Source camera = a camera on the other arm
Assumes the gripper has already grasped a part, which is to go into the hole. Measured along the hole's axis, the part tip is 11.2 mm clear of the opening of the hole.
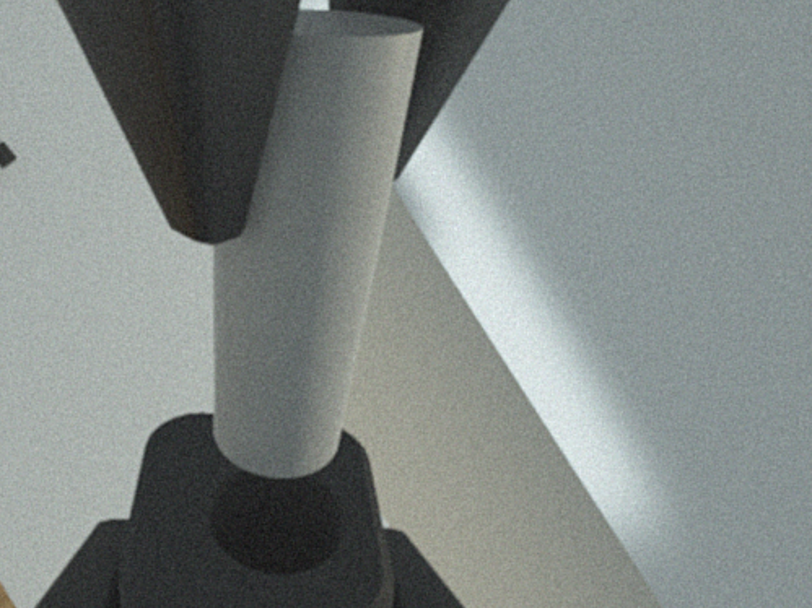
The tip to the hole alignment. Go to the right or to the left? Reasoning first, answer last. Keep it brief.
Tip at x=275, y=432, hole at x=275, y=515
Gap along the axis ≈ 11.2 mm
Pushed straight in, it lands at x=268, y=504
Its miss has a component of 7.8 px to the left
Scale that way ≈ 8.63 px/mm
Offset = 7.8 / 8.63 = 0.9 mm
So: right

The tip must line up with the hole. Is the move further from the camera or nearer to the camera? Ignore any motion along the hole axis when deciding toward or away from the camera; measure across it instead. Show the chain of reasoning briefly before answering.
Tip at x=275, y=432, hole at x=275, y=515
Gap along the axis ≈ 11.2 mm
Pushed straight in, it lands at x=268, y=504
Its miss has a component of 10.2 px further from the camera
Scale that way ≈ 6.66 px/mm
Offset = 10.2 / 6.66 = 1.5 mm
So: nearer
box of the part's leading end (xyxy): [214, 393, 338, 477]
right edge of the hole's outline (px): x=343, y=525
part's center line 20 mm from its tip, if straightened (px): x=292, y=270
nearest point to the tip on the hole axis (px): x=283, y=442
